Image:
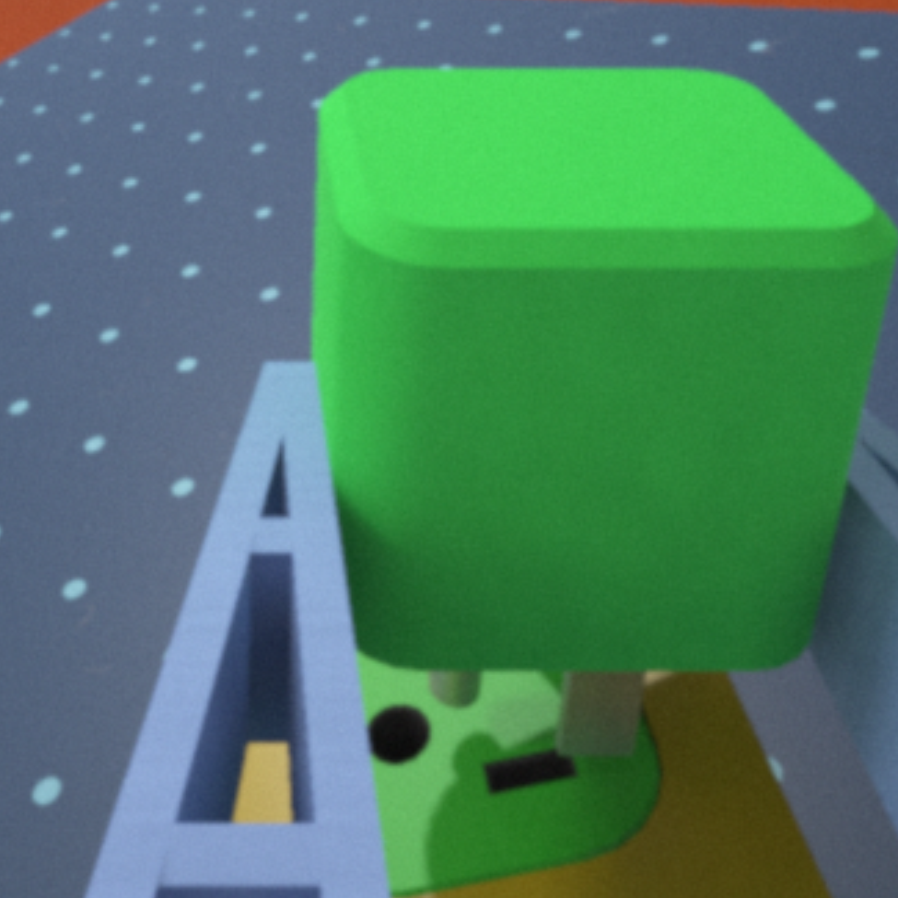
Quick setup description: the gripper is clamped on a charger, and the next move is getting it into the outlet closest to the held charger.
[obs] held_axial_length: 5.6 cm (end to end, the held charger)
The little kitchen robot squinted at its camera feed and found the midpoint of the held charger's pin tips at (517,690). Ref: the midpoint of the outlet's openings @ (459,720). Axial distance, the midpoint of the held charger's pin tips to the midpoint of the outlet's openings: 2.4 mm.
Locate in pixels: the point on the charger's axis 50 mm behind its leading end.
(573,204)

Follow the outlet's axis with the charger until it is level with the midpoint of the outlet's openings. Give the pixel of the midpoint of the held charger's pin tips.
(523,709)

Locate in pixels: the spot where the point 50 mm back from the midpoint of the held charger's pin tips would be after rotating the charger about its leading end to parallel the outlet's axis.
(387,229)

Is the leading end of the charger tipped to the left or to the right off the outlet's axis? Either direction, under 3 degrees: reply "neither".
Left

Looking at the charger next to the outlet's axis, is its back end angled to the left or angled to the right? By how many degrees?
Right, 17 degrees
